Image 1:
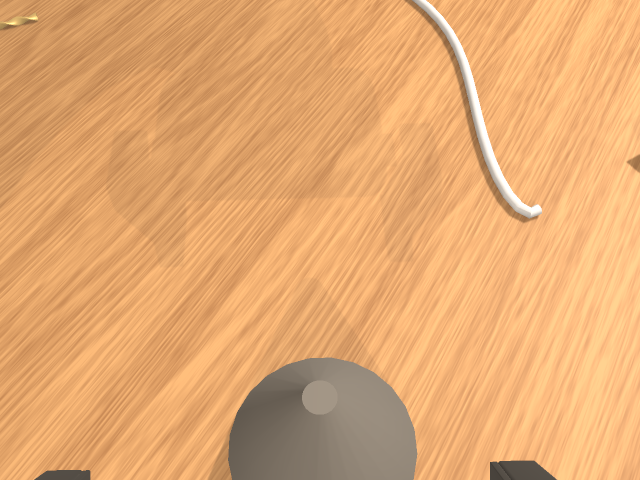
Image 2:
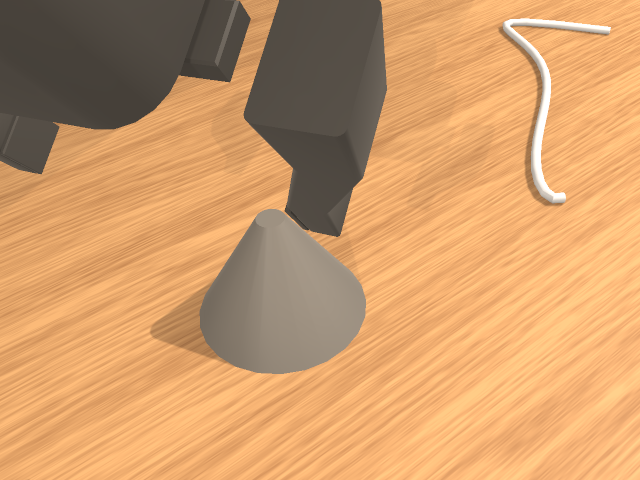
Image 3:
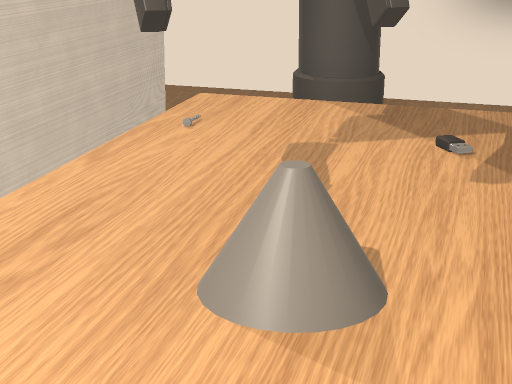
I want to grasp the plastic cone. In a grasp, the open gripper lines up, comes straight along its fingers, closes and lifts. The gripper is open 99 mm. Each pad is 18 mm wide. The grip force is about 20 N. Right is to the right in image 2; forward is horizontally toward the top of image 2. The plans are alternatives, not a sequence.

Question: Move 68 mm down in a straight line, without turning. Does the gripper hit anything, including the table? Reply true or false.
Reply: false

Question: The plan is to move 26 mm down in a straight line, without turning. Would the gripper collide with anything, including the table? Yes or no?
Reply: No

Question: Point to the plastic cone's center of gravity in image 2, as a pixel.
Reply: [279, 282]

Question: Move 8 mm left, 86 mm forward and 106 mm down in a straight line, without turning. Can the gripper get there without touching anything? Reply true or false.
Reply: false
